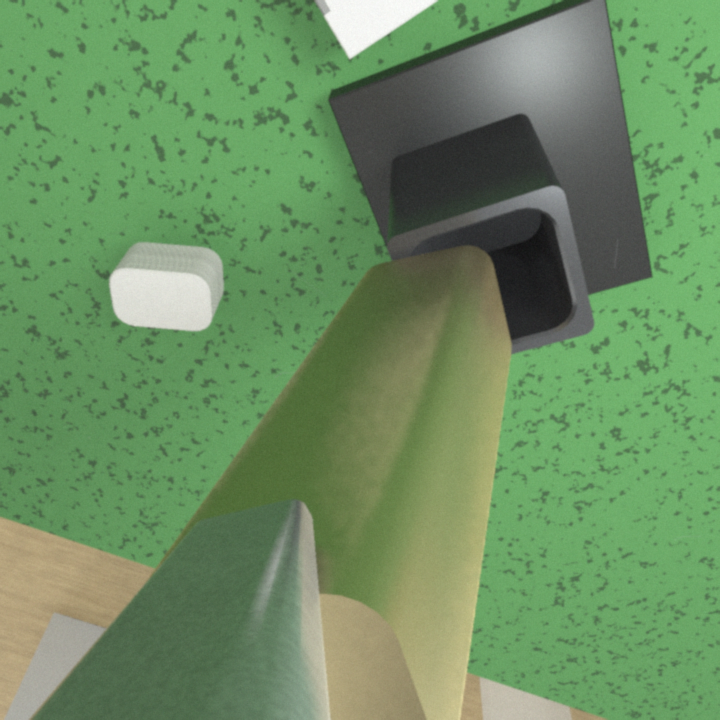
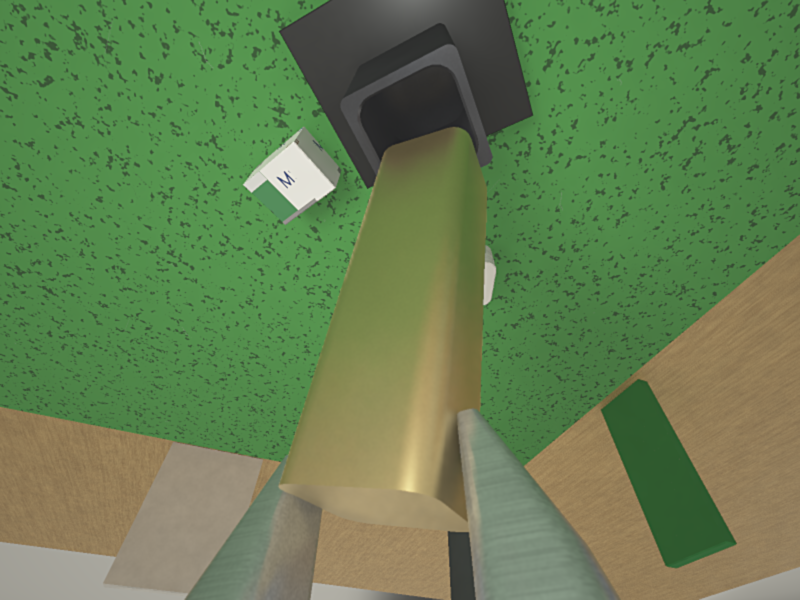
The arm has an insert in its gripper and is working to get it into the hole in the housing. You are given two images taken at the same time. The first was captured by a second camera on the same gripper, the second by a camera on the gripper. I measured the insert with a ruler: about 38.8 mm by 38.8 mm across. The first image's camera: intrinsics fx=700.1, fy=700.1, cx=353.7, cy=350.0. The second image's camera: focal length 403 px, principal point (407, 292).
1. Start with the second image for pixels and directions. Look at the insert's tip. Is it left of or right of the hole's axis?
Right
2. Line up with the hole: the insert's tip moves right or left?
Left
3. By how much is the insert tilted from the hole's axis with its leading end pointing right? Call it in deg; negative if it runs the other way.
+9
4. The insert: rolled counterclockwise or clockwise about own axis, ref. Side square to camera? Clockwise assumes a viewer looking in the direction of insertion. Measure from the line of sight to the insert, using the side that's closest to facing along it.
Counterclockwise
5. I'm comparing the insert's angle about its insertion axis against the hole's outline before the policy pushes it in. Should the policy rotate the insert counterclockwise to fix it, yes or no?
Yes.
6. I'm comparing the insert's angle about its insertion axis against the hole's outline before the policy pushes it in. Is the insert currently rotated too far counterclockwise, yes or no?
No.
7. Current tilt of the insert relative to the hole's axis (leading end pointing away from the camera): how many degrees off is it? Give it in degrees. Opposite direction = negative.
-11
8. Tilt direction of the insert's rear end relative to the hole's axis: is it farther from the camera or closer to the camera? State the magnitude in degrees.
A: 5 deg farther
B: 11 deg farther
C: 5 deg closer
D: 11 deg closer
B
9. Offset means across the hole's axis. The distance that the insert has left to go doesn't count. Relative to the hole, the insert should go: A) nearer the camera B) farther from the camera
A
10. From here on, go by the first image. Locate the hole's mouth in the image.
(493, 287)
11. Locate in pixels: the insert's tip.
(436, 316)
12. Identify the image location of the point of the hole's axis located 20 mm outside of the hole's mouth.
(500, 324)
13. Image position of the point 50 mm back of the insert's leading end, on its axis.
(403, 400)
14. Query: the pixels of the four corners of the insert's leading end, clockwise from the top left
(356, 268), (487, 240), (516, 364), (392, 383)
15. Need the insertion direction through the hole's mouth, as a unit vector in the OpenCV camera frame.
[0.06, -0.58, 0.82]
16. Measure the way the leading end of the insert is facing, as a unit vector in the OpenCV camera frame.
[0.25, -0.43, 0.86]
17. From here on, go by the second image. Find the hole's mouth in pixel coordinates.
(419, 133)
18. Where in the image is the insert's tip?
(435, 176)
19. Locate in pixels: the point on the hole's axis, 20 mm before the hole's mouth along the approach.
(419, 150)
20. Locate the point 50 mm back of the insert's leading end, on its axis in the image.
(422, 258)
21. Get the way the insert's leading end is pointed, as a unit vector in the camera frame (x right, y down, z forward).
[0.14, -0.77, 0.62]
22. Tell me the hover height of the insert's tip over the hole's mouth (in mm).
7 mm
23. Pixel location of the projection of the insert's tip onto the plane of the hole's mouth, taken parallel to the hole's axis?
(435, 169)
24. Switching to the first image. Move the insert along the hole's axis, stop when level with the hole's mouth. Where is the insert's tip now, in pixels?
(435, 304)
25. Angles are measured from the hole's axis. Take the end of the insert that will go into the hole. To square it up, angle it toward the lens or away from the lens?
Toward the lens
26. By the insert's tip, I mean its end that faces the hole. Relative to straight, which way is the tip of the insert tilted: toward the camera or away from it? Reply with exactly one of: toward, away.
away
